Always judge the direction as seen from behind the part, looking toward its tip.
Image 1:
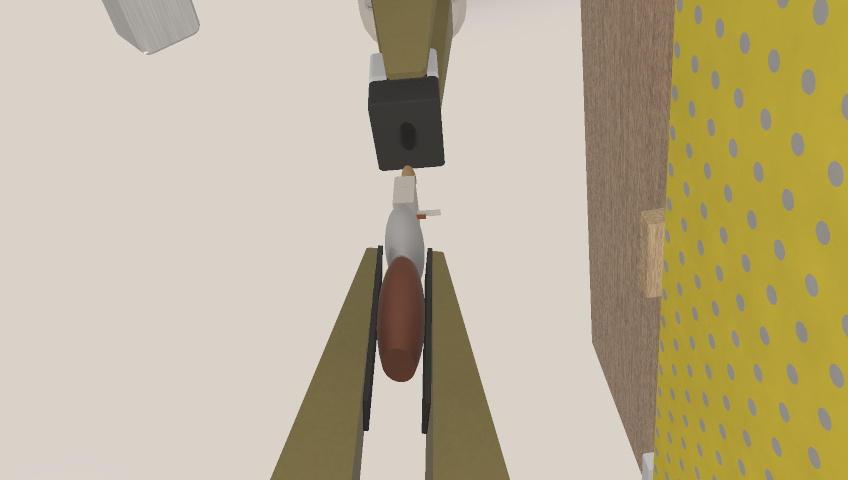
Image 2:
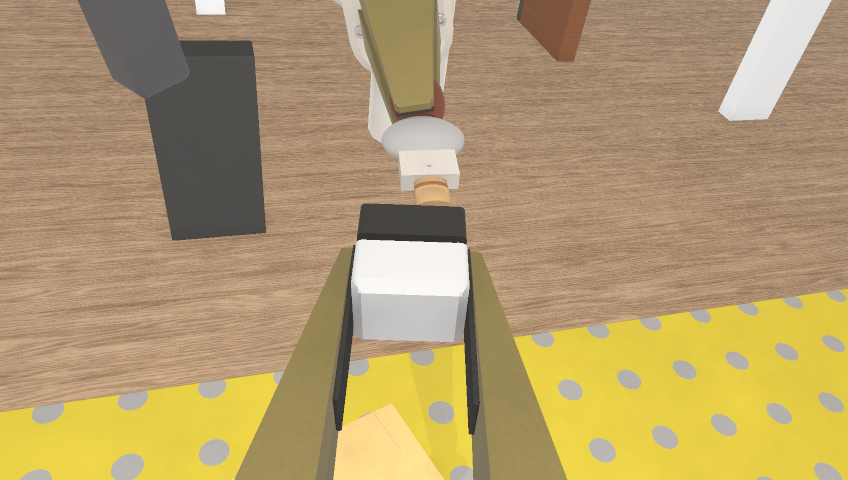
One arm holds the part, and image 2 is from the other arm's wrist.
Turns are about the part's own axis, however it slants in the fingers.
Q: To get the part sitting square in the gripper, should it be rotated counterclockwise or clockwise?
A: Clockwise

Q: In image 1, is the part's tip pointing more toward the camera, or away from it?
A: Away
